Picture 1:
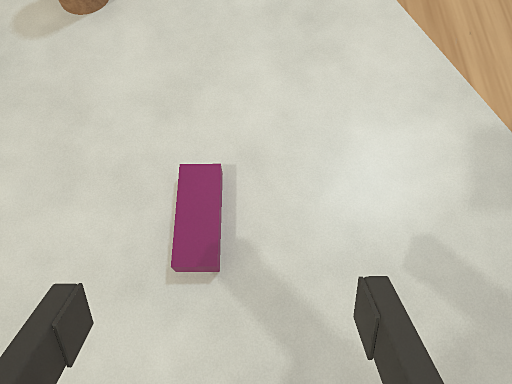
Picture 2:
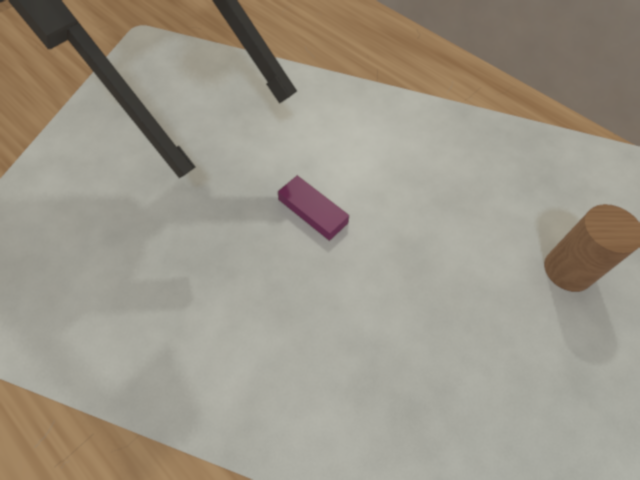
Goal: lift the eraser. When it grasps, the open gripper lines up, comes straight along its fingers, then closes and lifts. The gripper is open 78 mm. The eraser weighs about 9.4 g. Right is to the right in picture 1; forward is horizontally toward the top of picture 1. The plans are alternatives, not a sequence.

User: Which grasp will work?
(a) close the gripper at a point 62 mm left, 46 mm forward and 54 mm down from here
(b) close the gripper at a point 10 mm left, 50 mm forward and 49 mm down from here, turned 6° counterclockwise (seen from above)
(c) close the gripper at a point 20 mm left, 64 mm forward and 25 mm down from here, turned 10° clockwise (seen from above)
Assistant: (b)

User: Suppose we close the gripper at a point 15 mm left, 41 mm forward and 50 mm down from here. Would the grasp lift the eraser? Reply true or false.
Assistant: true

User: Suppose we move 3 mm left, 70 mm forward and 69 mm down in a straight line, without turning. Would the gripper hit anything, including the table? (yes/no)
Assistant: yes

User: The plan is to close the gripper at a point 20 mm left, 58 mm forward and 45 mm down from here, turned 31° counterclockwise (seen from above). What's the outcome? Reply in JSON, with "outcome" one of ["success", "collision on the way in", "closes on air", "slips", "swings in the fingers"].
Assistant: {"outcome": "slips"}

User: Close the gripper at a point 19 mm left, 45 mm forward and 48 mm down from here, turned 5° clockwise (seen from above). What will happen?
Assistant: It's held firmly, and lifts cleanly.

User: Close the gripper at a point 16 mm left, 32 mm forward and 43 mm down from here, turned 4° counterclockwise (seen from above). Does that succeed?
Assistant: No.

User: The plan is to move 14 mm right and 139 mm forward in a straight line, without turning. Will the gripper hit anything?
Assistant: No

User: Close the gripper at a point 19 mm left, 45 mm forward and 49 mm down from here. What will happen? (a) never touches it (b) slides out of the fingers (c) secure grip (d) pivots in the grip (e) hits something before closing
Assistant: c

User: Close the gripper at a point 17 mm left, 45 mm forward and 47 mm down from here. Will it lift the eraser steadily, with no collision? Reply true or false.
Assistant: true

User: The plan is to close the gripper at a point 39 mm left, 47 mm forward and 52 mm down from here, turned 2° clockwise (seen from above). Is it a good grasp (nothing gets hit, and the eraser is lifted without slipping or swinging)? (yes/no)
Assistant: yes
